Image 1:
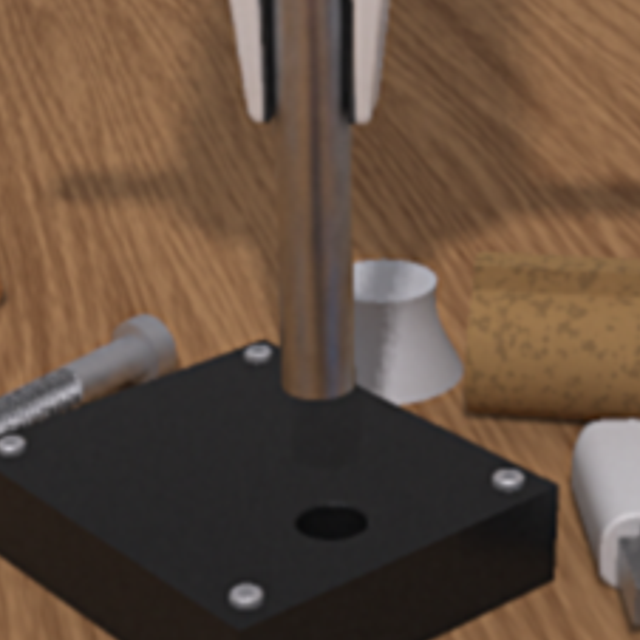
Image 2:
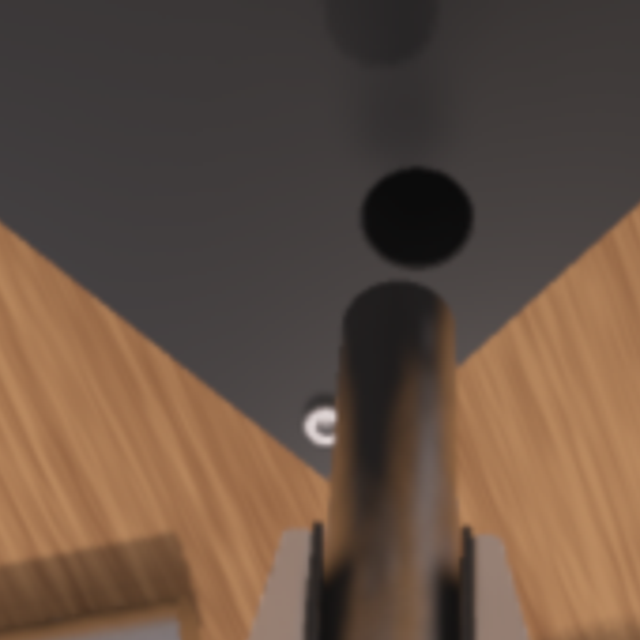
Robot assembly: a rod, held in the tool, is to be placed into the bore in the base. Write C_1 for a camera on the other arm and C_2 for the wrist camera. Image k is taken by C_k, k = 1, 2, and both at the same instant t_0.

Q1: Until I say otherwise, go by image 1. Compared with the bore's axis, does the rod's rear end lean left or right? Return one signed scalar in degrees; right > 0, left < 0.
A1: 0
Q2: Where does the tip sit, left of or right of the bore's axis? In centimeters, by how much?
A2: left, 0.15 cm
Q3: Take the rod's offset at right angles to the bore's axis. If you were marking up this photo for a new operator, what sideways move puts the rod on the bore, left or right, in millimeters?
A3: Right, 1.5 mm
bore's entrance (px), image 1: (331, 521)
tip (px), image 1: (318, 383)
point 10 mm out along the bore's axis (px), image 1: (330, 461)
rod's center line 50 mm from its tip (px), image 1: (310, 31)
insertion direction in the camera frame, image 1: [0.04, 0.84, 0.54]
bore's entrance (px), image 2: (416, 219)
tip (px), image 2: (398, 331)
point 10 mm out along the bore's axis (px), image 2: (416, 266)
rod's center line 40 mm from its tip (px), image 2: (390, 589)
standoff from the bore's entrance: 2.25 cm
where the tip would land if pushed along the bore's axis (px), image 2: (401, 220)
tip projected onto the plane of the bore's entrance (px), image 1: (321, 521)
